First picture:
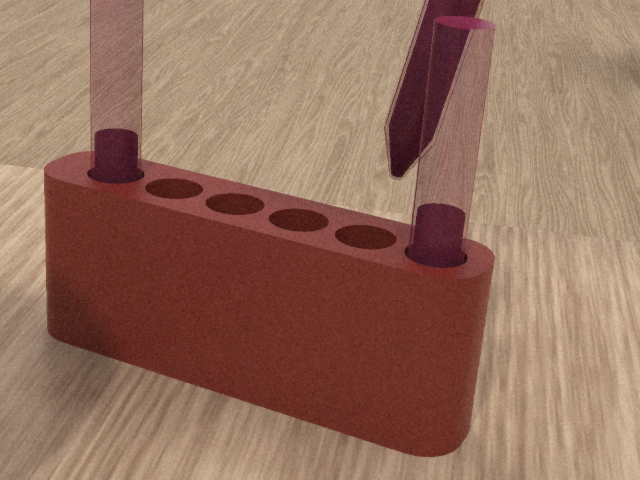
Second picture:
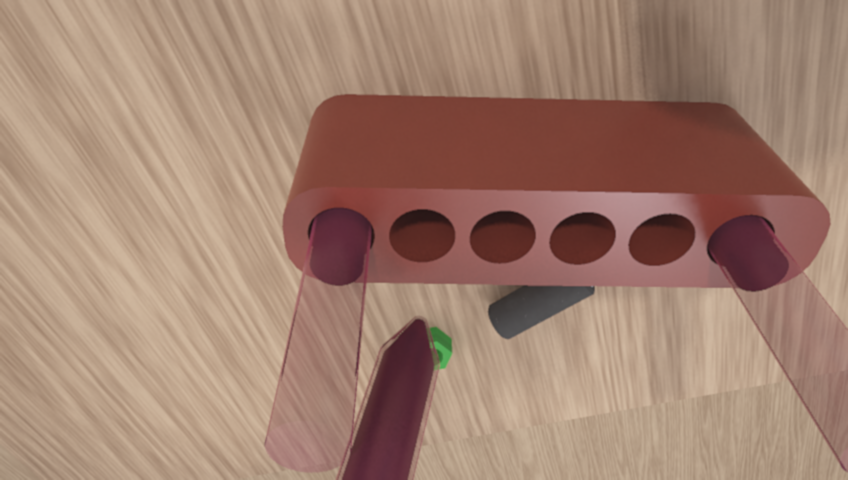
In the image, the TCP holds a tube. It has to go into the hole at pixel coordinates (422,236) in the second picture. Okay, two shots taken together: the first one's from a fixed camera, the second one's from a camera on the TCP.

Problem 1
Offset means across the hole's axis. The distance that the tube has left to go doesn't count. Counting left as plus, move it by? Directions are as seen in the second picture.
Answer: -0.8 mm

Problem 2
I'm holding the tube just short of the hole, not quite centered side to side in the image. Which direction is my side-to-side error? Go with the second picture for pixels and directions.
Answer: Leftward.

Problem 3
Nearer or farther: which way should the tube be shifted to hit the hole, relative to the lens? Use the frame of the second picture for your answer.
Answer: Nearer

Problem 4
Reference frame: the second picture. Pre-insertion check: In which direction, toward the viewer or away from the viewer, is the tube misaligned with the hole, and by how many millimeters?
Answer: Away from the viewer, 17.8 mm

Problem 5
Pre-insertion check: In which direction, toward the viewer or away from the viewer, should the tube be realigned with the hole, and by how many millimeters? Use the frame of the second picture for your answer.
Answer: Toward the viewer, 17.8 mm

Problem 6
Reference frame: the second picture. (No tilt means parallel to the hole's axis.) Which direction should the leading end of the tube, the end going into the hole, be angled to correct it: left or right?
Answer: left

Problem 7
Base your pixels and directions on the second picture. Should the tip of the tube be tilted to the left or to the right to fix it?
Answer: The tip should be tilted to the left.
